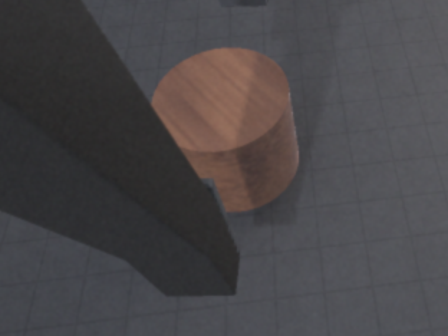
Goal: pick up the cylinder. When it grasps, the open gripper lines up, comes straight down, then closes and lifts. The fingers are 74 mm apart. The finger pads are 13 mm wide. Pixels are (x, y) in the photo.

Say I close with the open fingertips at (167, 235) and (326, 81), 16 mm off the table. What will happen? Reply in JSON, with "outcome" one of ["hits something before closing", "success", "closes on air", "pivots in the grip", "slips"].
{"outcome": "success"}
